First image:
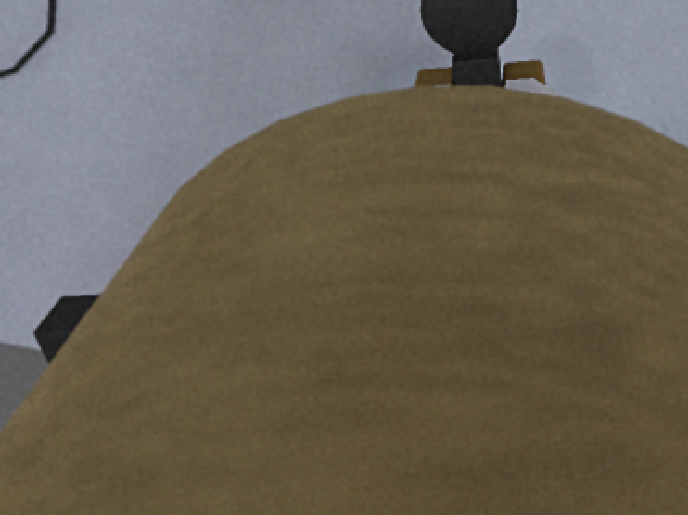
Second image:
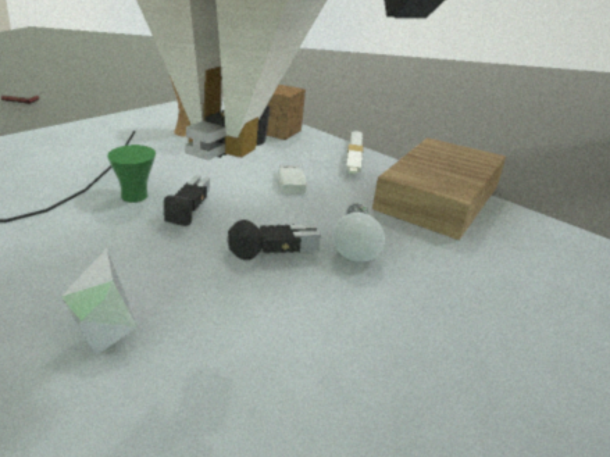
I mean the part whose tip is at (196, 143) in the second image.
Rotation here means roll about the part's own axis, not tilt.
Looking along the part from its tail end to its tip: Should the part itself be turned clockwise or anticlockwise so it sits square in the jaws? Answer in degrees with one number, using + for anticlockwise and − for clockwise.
-2
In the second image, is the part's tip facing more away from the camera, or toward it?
toward
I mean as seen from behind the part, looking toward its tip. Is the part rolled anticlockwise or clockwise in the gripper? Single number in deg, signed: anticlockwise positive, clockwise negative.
2
